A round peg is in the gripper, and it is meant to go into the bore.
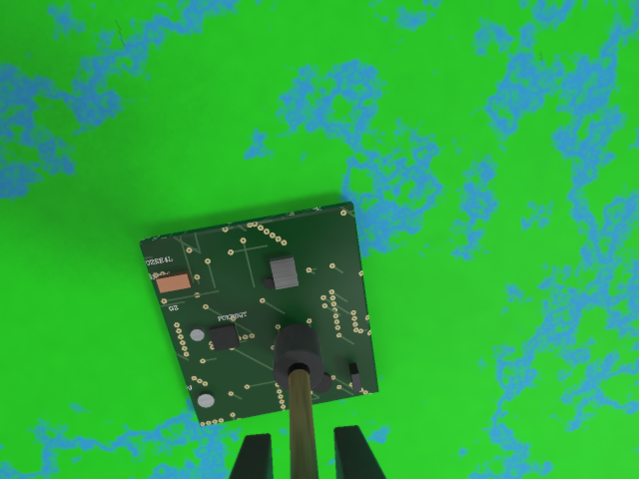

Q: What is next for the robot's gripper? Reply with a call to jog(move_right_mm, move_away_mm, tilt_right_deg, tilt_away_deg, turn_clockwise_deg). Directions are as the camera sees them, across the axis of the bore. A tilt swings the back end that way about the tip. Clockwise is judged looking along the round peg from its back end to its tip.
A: jog(0.0, 0.1, 0, 0, 0)
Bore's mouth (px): (298, 372)
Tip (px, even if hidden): (299, 376)
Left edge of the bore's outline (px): (287, 372)
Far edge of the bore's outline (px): (299, 381)
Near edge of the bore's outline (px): (298, 362)
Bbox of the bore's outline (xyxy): [287, 362, 309, 381]
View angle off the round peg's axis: 37.9°
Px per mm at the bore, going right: 3.4
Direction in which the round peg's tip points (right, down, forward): [-0.09, -0.31, 0.95]
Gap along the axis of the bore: 2.1 mm
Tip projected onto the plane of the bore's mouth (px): (298, 371)
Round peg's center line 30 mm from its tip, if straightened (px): (303, 466)
